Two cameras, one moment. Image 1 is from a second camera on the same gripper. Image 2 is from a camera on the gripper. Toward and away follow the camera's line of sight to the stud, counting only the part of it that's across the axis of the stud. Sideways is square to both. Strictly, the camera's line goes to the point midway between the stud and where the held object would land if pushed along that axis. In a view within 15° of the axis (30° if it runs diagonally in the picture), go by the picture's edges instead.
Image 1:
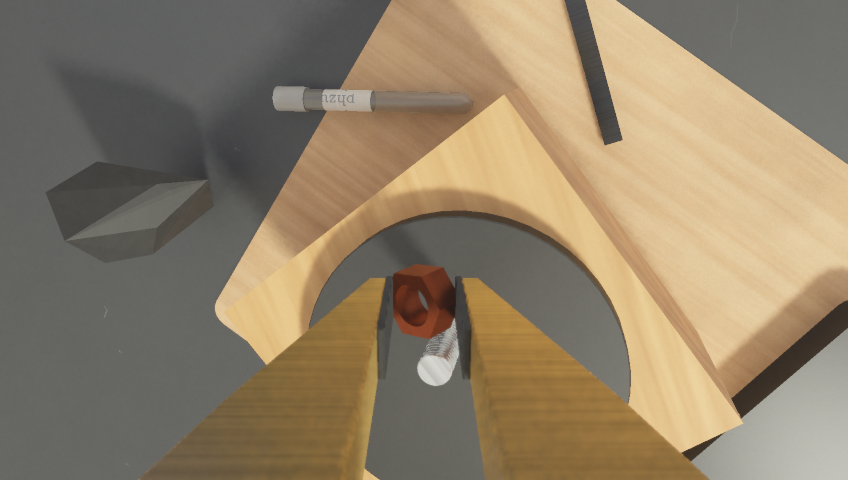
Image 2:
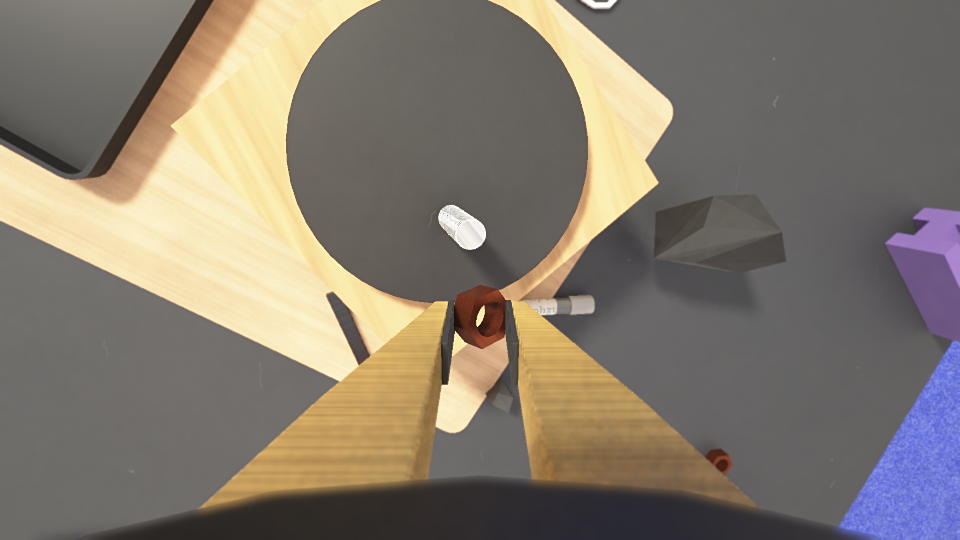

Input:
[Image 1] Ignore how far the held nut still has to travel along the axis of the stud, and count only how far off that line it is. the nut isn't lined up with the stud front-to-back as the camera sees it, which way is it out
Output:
forward, toward the camera
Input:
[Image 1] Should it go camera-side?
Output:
No.
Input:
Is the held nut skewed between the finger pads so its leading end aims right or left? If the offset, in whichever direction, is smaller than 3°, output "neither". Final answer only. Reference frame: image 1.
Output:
right
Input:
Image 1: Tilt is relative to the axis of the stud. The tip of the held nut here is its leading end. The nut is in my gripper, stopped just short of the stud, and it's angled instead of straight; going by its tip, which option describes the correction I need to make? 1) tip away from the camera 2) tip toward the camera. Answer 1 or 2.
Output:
1
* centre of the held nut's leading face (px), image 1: (433, 295)
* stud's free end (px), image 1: (433, 370)
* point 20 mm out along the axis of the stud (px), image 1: (417, 409)
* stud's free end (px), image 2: (471, 234)
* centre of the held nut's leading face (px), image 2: (471, 313)
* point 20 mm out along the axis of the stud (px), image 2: (486, 247)
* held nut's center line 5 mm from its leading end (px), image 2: (482, 316)
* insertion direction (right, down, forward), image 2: [-0.22, -0.24, 0.95]
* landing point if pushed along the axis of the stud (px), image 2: (468, 308)
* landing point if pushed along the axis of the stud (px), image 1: (437, 289)
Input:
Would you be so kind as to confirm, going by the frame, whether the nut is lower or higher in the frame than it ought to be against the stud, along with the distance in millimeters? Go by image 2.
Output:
Lower, 24.0 mm
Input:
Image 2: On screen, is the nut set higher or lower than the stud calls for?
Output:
lower
